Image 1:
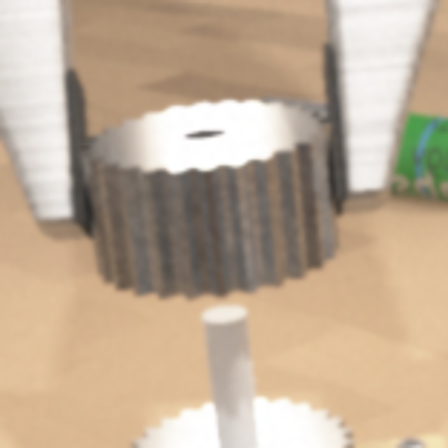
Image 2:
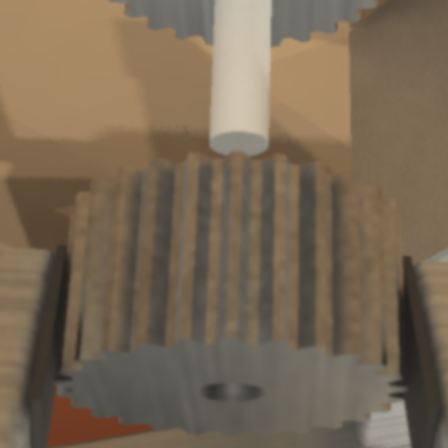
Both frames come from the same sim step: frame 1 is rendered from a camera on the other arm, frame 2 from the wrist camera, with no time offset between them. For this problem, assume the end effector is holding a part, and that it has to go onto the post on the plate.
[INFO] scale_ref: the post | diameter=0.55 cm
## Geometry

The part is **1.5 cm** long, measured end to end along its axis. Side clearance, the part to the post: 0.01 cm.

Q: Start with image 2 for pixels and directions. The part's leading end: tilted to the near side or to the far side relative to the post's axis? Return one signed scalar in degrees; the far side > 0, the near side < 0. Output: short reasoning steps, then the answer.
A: If it were straight, the part would be seen about 68° from end-on
It's seen about 68° from end-on
Its tail end leans 68 - 68 = 0°
Answer: 0
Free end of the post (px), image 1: [224, 314]
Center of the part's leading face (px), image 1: [218, 256]
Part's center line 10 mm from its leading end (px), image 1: [209, 176]
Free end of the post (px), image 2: [239, 144]
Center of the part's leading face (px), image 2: [236, 220]
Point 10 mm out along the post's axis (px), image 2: [236, 248]
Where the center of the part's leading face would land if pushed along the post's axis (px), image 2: [238, 144]
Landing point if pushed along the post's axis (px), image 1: [224, 314]
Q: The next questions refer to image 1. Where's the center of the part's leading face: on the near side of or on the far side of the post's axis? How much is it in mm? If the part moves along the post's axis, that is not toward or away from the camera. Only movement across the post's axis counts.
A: 0.0 mm
